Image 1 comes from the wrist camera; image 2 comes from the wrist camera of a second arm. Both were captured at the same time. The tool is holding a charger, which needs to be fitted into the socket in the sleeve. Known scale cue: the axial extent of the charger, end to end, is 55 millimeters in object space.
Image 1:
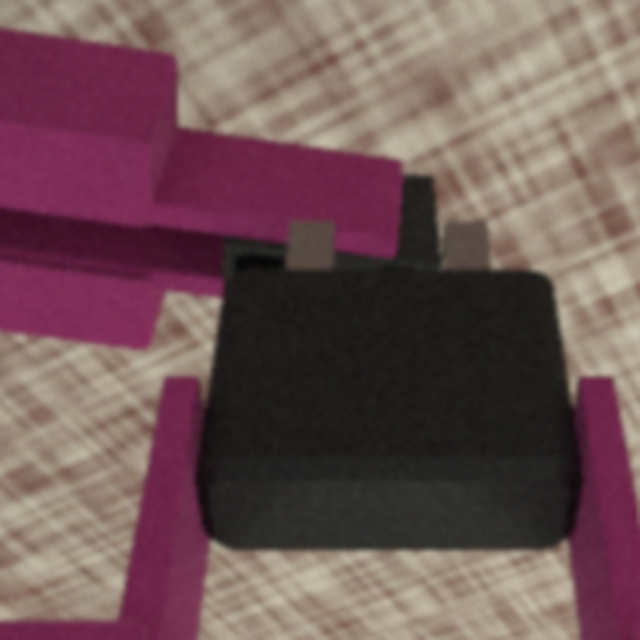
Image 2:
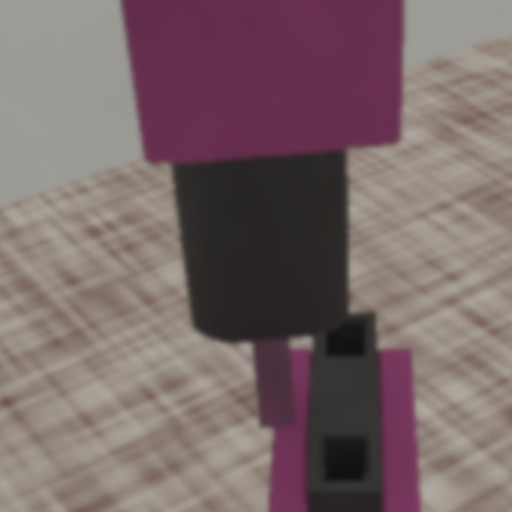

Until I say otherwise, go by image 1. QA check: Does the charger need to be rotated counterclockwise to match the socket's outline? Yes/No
No

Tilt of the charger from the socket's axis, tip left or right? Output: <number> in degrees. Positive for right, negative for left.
2

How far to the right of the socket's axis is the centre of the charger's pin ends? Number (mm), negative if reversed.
8.6

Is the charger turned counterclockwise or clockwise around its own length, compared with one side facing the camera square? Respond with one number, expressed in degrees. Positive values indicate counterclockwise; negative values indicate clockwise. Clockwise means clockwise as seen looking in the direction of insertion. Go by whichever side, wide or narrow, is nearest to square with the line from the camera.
0

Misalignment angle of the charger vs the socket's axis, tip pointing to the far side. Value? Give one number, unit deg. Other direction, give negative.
1

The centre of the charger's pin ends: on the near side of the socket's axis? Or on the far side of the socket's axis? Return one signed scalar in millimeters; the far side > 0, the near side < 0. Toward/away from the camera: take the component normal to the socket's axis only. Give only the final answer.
-8.3
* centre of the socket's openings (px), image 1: [331, 275]
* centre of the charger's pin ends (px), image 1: [388, 231]
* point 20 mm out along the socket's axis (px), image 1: [331, 365]
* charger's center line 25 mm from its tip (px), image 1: [388, 344]
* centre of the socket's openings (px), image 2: [344, 393]
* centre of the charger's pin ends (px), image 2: [267, 350]
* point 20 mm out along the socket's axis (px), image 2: [344, 247]
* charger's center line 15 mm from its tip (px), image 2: [259, 247]
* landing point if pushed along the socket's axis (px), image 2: [267, 354]
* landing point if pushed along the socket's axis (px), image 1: [388, 228]
